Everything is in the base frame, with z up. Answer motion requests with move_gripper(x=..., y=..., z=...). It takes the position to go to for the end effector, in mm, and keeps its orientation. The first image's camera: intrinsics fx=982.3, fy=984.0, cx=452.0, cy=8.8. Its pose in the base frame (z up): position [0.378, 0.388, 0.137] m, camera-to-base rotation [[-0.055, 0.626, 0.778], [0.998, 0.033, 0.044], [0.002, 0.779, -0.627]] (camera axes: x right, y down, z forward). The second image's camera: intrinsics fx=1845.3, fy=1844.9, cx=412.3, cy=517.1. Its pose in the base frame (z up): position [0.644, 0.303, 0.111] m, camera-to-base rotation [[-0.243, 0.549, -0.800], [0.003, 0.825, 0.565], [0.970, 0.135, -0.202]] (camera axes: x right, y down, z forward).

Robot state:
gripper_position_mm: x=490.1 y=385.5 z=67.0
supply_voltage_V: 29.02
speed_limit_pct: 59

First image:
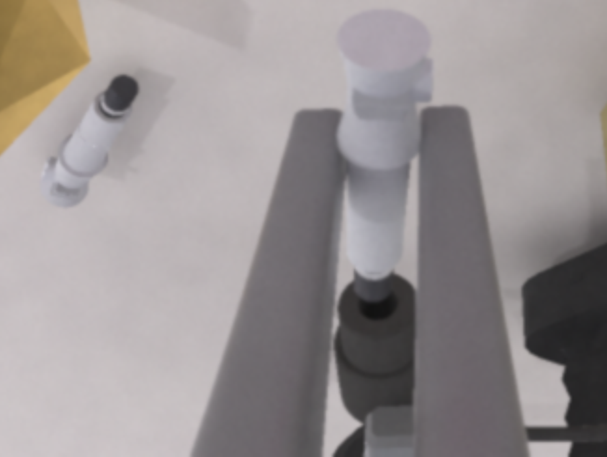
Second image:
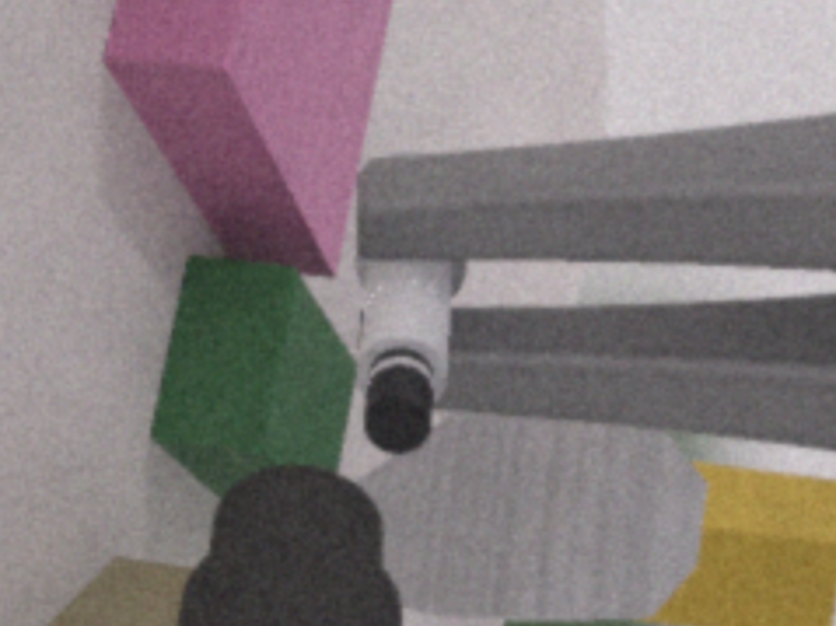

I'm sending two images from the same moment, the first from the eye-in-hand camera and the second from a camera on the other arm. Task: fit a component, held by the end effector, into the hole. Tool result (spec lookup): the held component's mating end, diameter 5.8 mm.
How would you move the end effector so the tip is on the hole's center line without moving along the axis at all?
move_gripper(x=492.0, y=385.0, z=59.7)
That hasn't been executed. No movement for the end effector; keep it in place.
move_gripper(x=490.1, y=385.5, z=67.0)
